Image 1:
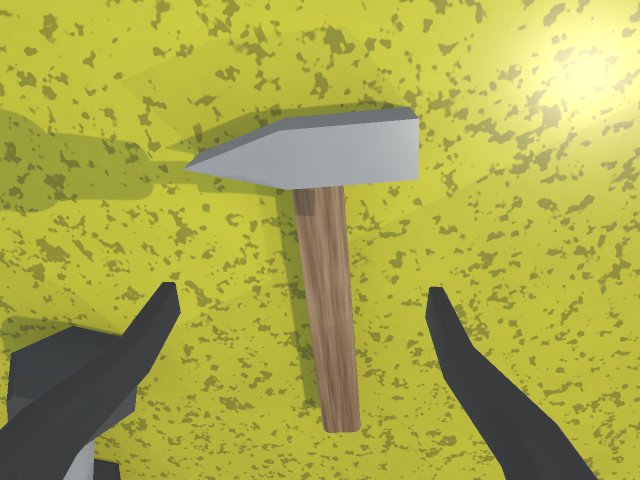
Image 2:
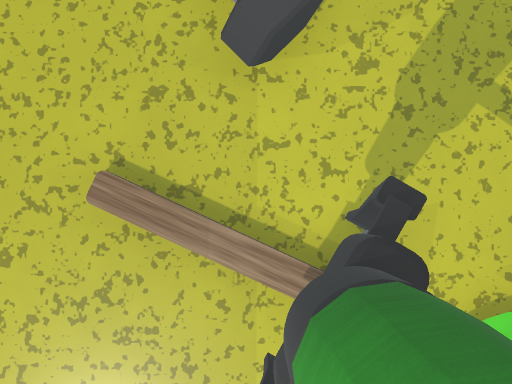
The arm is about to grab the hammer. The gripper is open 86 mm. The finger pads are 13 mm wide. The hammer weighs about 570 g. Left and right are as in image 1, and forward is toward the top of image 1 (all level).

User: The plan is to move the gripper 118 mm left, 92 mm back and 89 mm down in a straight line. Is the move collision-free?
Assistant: No.
